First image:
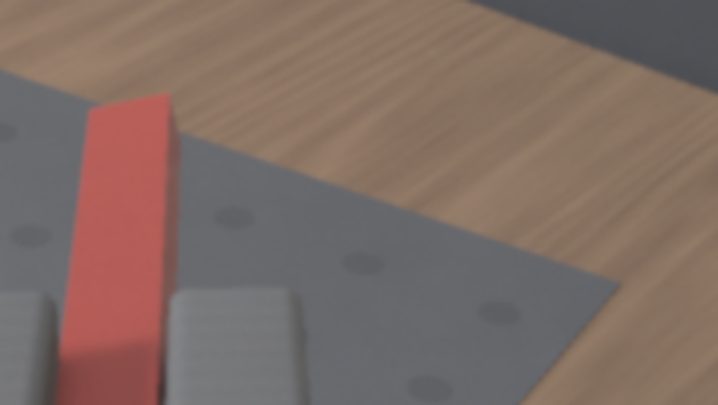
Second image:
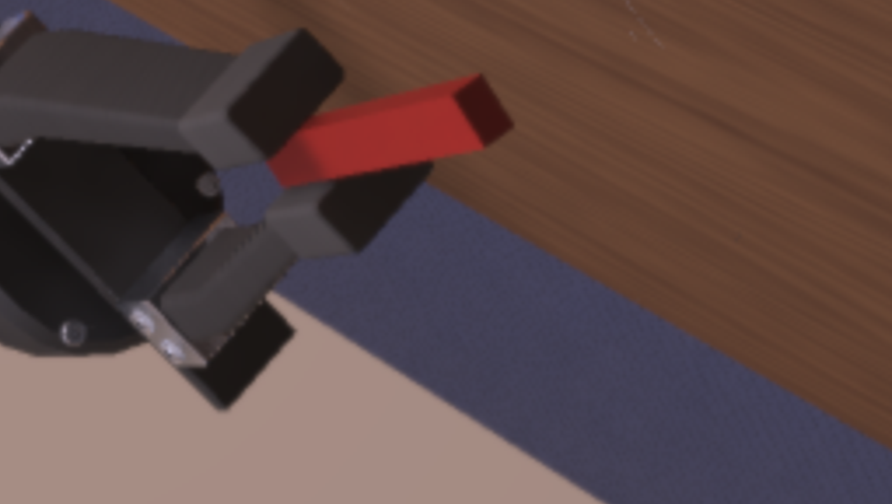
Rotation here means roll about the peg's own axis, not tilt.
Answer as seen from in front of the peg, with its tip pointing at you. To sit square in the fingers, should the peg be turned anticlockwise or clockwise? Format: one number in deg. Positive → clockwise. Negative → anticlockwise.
-11.7
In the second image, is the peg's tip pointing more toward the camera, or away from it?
Toward
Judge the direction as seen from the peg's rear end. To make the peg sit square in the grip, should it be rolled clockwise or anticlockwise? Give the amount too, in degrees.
Clockwise, 11.7 degrees
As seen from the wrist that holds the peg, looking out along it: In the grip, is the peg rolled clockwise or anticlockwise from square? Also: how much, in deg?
Anticlockwise, 11.7 degrees
